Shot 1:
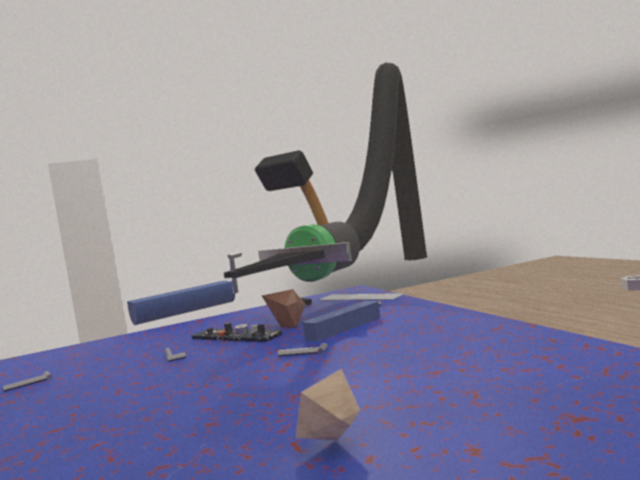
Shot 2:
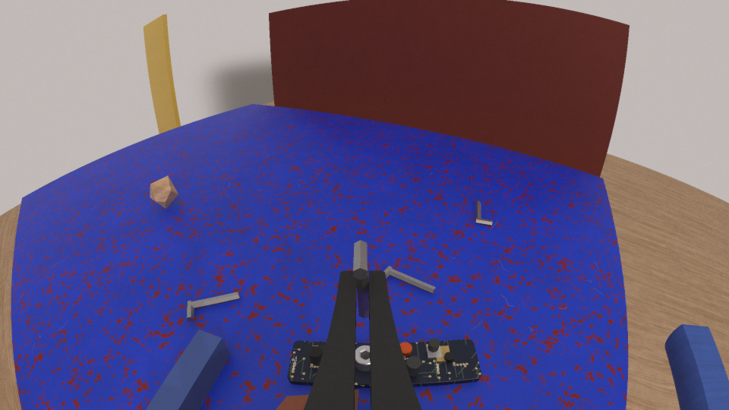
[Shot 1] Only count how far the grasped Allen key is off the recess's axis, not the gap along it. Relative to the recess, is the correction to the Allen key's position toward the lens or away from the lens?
Away from the lens

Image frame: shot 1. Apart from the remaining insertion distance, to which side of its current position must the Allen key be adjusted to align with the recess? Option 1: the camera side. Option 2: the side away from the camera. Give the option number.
2

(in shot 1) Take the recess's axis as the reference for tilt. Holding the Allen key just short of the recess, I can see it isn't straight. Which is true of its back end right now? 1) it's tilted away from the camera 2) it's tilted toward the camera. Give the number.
2

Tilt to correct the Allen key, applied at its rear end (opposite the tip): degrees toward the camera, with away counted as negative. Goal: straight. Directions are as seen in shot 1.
-2°

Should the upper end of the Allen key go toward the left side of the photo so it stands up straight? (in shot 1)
Yes

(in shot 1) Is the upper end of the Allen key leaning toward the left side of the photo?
No

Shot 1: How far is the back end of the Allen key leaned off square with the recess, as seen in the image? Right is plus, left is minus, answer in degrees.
2°
